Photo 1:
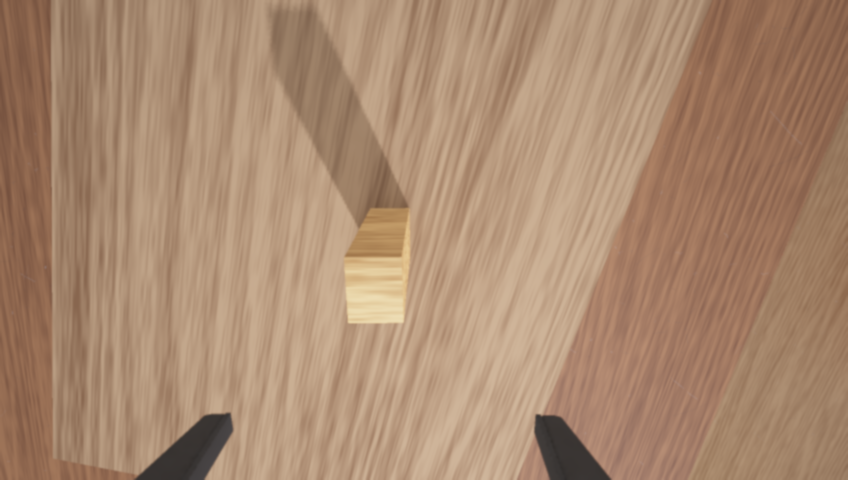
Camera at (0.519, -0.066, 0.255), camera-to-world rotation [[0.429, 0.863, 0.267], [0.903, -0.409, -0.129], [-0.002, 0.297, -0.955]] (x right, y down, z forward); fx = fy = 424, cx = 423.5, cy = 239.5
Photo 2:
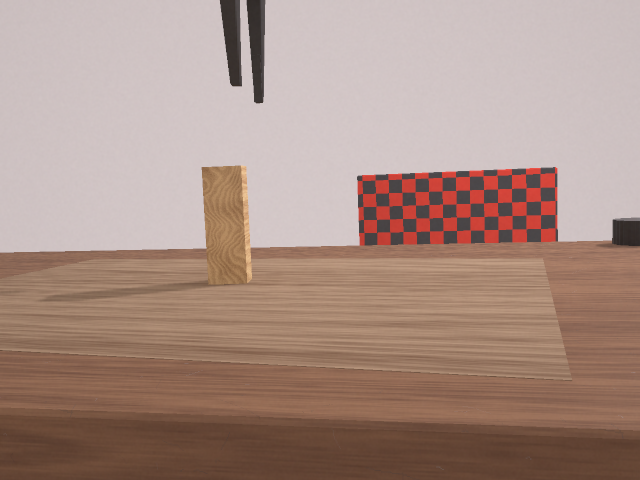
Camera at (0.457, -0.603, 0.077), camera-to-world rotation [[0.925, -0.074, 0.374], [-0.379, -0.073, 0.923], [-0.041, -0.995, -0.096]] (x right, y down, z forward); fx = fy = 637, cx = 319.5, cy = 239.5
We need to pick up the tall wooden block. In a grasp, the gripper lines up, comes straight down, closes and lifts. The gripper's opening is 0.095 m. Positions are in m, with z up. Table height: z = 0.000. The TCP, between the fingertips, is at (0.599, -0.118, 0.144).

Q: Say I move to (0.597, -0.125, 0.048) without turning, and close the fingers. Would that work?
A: No
